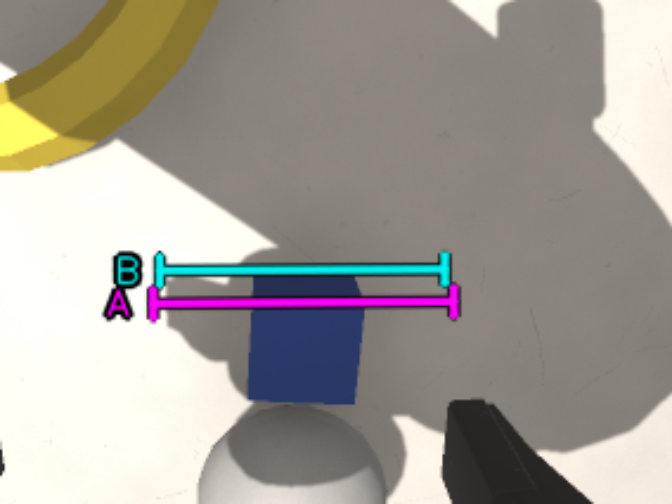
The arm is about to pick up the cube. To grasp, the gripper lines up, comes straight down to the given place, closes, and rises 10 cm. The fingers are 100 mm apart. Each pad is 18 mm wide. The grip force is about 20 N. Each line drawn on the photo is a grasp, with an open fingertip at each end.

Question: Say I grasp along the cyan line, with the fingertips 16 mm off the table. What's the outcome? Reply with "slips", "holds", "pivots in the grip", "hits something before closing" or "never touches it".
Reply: holds
